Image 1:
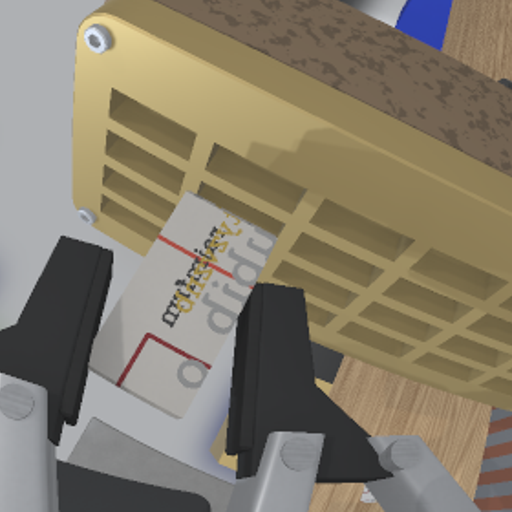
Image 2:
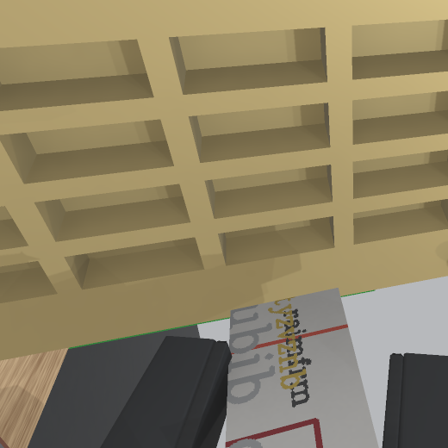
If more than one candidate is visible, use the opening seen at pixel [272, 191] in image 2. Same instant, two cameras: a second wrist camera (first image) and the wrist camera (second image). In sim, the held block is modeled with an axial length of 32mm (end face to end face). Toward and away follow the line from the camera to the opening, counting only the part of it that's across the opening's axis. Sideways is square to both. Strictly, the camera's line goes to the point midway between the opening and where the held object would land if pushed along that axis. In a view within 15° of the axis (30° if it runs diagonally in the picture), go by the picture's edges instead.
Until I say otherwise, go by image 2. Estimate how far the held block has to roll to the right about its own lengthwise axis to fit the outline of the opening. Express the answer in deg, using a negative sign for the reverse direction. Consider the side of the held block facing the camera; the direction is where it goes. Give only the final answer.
1
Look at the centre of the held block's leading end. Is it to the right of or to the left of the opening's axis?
Right
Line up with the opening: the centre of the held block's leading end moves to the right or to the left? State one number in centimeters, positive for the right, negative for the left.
-0.07
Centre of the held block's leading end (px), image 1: (231, 218)
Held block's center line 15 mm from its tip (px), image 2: (296, 387)
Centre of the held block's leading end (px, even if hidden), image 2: (287, 311)
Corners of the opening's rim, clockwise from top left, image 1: (201, 180), (286, 224), (273, 244), (193, 203)
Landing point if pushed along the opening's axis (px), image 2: (282, 251)
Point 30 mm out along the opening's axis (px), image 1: (169, 337)
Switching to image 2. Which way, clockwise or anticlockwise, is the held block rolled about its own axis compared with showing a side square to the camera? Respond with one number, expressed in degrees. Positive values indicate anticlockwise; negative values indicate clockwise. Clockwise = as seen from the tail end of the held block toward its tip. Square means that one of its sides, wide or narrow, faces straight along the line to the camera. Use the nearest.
2
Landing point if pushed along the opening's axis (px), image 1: (257, 170)
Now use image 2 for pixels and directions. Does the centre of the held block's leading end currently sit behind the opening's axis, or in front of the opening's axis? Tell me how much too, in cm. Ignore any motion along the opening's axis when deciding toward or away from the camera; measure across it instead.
1.45 cm behind
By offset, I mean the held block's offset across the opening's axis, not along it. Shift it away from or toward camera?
Toward
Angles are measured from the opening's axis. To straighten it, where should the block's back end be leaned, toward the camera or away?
It should be leaned away from the camera.
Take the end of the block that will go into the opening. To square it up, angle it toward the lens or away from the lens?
Toward the lens
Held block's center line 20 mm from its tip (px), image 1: (170, 324)
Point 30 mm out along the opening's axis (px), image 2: (288, 374)
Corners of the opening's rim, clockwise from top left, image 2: (204, 180), (331, 164), (332, 201), (214, 219)
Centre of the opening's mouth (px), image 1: (238, 213)
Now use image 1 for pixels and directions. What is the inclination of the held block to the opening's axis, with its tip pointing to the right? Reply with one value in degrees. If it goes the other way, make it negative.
0
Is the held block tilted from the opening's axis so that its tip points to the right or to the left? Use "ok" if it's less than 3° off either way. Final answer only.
ok
